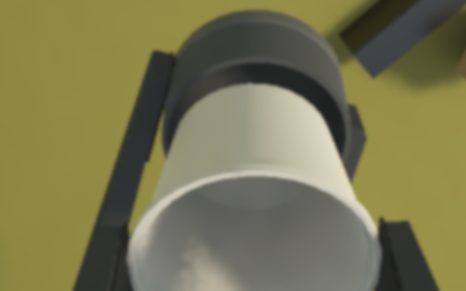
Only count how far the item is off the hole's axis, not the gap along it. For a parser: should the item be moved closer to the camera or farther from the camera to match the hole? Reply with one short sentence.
It should be moved farther from the camera.
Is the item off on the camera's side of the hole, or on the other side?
the camera's side
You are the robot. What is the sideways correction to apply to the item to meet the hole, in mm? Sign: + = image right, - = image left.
+1 mm
